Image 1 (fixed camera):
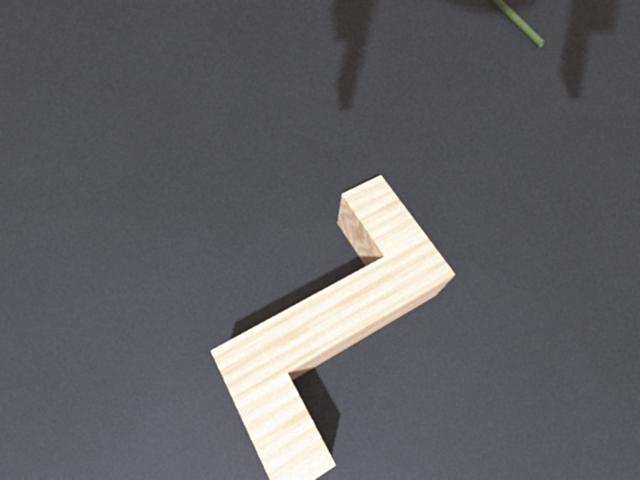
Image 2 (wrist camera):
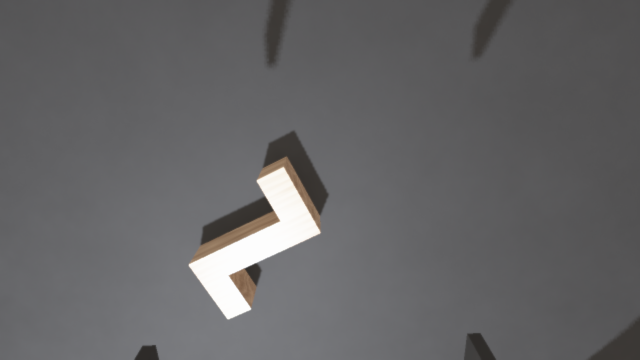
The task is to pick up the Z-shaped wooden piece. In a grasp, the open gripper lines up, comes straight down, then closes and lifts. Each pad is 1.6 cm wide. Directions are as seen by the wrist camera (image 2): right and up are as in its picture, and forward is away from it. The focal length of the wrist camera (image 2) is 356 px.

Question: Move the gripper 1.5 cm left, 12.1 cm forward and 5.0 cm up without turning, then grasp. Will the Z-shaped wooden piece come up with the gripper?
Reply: Yes.

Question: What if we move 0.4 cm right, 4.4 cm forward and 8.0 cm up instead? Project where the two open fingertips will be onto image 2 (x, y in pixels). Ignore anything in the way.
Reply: (209, 146) and (434, 137)
